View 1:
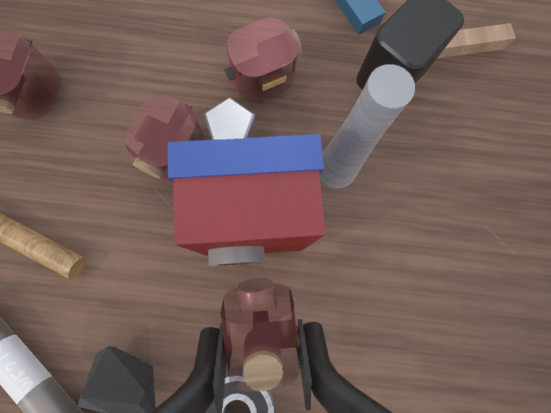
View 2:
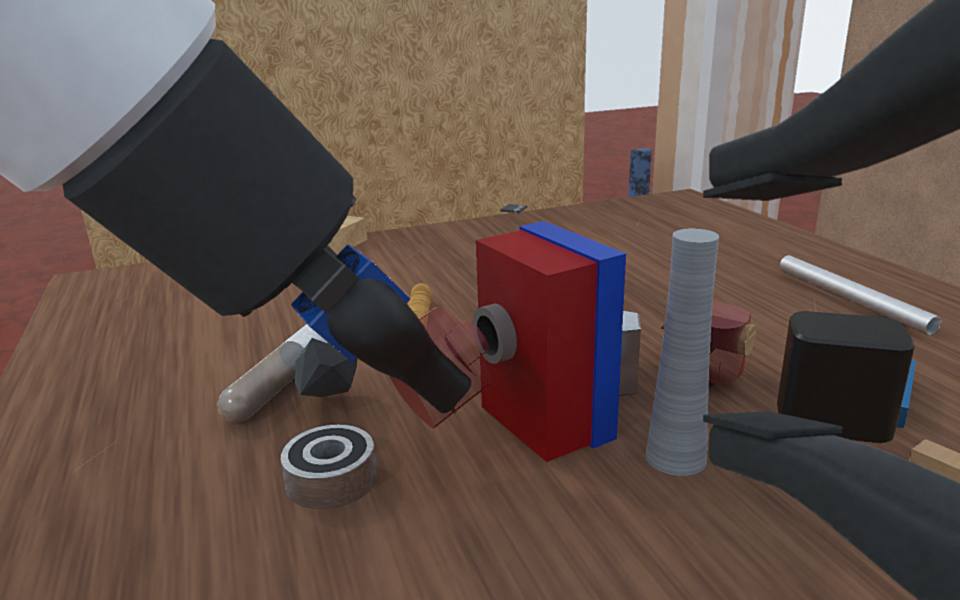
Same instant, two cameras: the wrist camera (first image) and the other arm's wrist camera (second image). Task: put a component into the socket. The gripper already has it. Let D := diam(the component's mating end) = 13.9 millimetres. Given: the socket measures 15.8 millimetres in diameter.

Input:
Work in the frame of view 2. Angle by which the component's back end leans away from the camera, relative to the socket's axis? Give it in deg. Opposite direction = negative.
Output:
9

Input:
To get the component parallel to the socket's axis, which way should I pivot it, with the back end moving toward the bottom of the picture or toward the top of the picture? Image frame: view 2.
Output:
Up

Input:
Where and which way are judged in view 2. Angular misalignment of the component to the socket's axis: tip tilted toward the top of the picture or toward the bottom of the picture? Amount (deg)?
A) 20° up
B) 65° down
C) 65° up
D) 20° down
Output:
A

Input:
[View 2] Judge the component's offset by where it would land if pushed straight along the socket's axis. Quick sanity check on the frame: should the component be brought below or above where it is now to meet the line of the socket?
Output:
Below

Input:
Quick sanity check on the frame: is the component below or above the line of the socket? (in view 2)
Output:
Above

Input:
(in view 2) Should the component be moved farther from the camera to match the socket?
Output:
Yes

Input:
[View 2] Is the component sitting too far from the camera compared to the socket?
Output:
No
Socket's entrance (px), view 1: (237, 263)
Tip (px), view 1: (255, 284)
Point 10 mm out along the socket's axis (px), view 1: (238, 289)
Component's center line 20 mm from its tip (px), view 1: (260, 332)
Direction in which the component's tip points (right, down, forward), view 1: [-0.09, -0.98, -0.19]
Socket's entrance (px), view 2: (487, 335)
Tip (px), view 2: (477, 335)
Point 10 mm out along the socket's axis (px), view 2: (464, 342)
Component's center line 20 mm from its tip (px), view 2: (433, 367)
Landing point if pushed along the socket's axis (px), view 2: (496, 329)
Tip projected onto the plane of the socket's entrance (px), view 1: (254, 262)

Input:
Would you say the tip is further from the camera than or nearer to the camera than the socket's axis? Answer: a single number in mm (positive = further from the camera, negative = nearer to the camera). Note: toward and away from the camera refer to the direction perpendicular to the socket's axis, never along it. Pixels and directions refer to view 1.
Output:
-5
